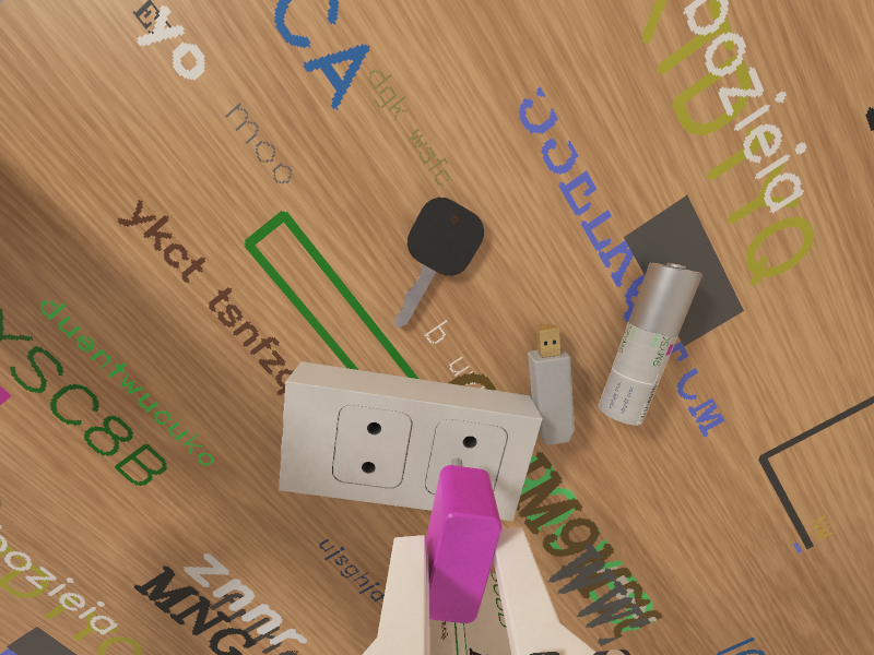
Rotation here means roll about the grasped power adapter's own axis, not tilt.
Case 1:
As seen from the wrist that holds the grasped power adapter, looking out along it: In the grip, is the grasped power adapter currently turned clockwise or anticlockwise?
Clockwise
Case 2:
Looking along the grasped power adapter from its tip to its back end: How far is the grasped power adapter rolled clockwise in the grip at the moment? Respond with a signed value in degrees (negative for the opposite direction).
-15.1
